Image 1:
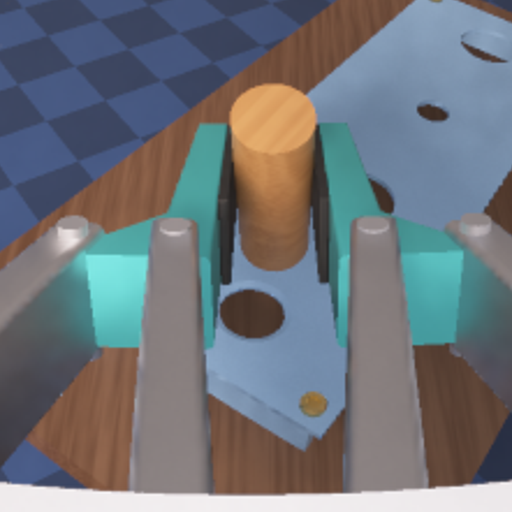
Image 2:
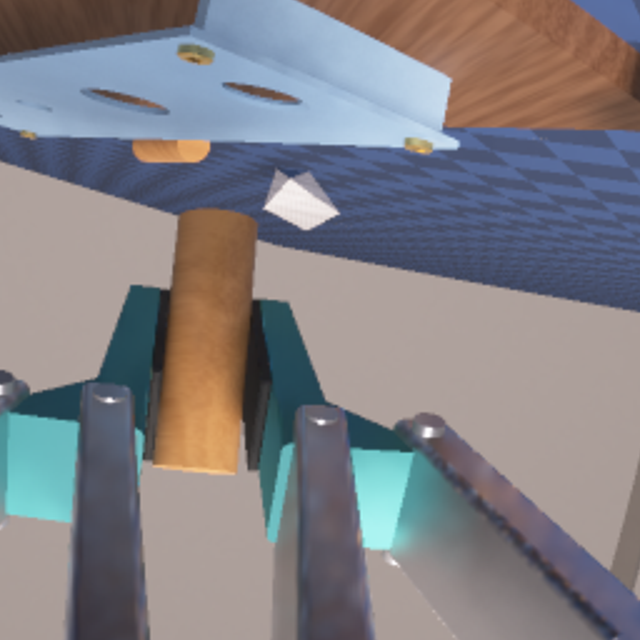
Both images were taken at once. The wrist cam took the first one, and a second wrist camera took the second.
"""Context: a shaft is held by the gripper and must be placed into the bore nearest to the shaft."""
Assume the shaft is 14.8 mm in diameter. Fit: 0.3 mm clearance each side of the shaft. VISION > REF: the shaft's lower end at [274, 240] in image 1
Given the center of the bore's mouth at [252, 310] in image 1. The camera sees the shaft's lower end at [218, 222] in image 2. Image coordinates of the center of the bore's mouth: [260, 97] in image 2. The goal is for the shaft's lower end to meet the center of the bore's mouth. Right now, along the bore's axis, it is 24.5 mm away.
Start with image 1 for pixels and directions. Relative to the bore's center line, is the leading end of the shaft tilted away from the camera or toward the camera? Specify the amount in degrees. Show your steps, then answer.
Leading end at [274, 240]
30 mm back along its center line: [273, 165]
If it were straight, that would be at [290, 134]
The difference has a component of 28.2 px toward the camera
At about 3.43 px/mm, that's 28.2 / 3.43 = 8.2 mm
Its back end leans asin(8.2 / 30) = 16° that way, so its leading end points away from the camera
=> Away, 16°
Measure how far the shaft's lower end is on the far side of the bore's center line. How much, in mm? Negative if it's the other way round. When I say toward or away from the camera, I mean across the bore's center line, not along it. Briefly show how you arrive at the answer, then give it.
Image 1: leading end at [274, 240], bore at [252, 310]
Image 2: leading end at [218, 222], bore at [260, 97]
Let g be the gap along the axis, d the offset away from image 1's camera, and s the offset to the right in image 1
s ≈ 2.6 mm
In image 1 it looks 15.5 mm out along the axis: 0.62 g + 0.78 d - 0.01 s = 15.5
In image 2 it looks 24.0 mm out along the axis: 0.98 g + 0.19 d - 0.03 s = 24.0
Solving: g = 24.5 mm, d = 0.4 mm
=> +0.4
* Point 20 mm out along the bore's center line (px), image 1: [260, 254]
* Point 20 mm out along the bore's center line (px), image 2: [237, 201]
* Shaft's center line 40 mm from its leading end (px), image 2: [197, 440]
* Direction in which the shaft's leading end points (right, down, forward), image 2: [0.08, -0.93, 0.35]
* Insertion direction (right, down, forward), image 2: [0.22, -0.97, 0.10]
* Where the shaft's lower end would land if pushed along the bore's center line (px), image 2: [247, 94]
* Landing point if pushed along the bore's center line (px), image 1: [263, 310]
